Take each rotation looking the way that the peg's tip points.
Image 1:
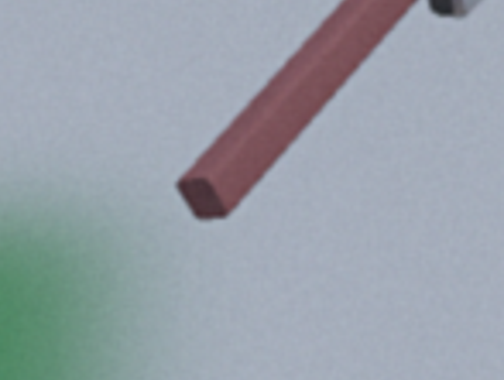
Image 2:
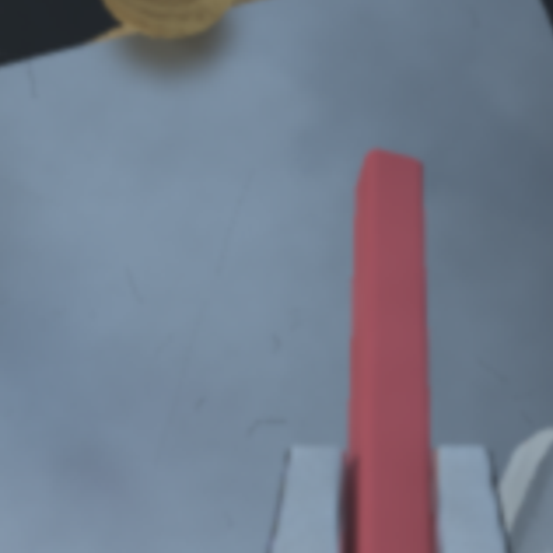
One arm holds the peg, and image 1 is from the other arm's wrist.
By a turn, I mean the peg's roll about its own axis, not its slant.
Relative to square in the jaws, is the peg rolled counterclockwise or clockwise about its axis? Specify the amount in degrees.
clockwise, 16 degrees

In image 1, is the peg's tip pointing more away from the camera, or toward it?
toward
